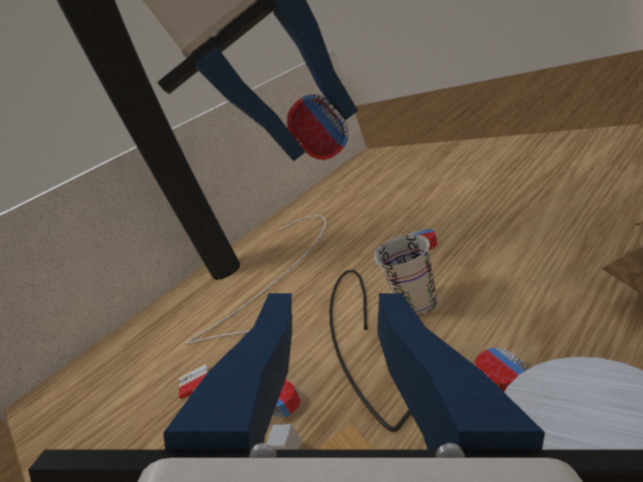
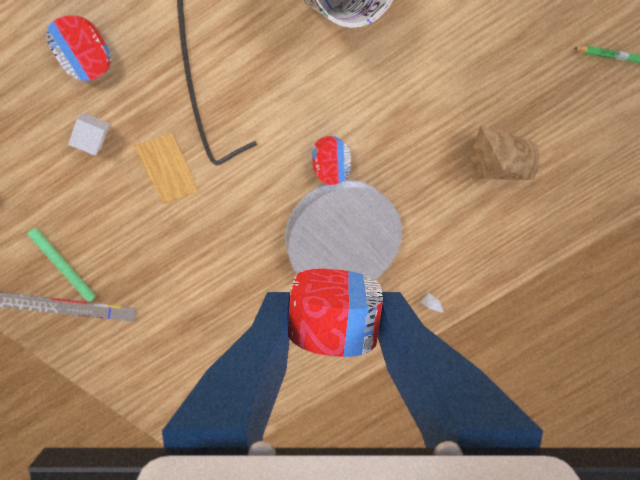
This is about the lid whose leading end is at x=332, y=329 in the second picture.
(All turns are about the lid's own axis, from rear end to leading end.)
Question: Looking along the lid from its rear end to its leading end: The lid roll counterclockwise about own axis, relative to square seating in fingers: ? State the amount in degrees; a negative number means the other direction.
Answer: -4.3
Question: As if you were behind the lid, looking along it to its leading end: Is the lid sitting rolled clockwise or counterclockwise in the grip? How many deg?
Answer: clockwise, 4.3°
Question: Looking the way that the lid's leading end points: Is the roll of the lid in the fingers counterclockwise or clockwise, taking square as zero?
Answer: clockwise
